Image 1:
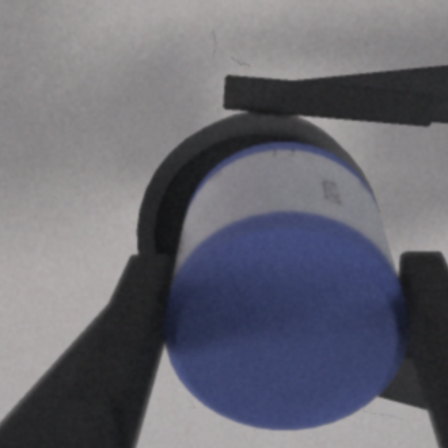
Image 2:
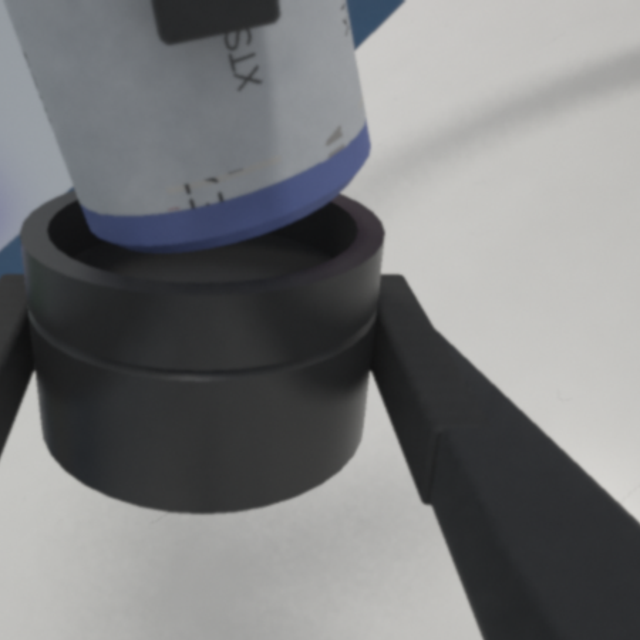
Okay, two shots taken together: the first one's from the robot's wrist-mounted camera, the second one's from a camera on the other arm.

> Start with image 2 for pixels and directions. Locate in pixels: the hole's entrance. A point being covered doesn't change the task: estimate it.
(202, 221)

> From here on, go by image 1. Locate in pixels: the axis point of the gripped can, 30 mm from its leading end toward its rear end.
(285, 318)

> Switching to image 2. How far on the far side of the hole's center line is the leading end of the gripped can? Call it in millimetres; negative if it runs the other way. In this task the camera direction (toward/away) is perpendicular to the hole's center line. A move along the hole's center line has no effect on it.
-4.3

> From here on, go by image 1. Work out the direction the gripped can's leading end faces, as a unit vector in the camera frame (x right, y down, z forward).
[0.02, -0.54, 0.84]

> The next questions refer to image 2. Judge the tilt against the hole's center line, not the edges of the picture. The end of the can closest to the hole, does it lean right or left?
It leans right.

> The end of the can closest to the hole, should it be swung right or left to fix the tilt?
It should be swung left.

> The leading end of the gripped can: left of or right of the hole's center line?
right

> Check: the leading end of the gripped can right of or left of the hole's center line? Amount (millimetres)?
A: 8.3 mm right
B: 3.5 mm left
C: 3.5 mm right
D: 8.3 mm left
C

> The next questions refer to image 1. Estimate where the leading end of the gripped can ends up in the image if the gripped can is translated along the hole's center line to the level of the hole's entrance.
(282, 226)

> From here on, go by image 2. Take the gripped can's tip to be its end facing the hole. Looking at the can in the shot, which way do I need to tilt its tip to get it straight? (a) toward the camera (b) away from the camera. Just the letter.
a

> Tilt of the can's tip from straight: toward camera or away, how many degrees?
Away, 3°

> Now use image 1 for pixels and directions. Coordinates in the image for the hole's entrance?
(258, 241)

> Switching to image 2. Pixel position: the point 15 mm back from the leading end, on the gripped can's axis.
(196, 74)

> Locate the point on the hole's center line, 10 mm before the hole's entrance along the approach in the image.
(202, 147)

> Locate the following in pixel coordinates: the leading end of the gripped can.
(229, 192)

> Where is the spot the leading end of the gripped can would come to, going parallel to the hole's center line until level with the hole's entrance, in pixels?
(229, 232)

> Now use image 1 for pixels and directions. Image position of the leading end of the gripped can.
(282, 231)

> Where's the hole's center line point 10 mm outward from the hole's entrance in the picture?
(256, 252)
